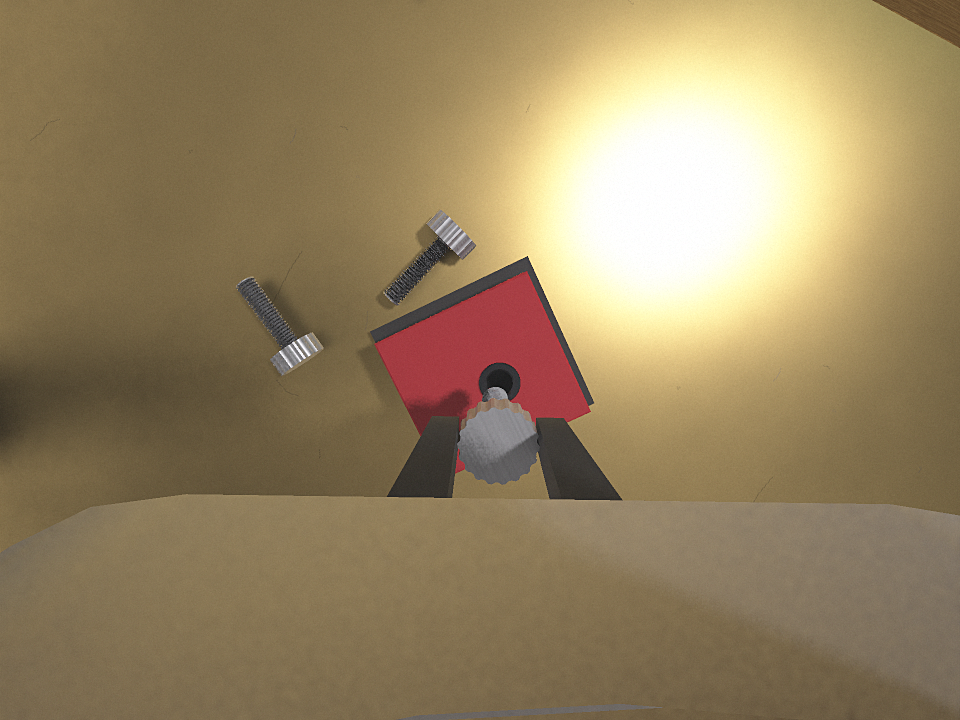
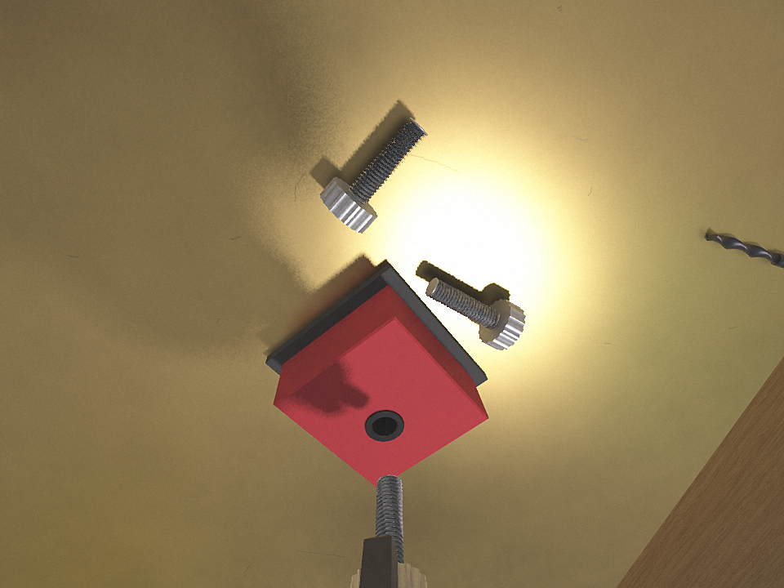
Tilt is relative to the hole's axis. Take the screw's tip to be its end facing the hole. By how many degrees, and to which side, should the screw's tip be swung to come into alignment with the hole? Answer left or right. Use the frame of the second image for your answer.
5 degrees, left

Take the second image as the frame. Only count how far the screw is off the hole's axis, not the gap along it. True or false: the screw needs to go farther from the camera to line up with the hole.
True
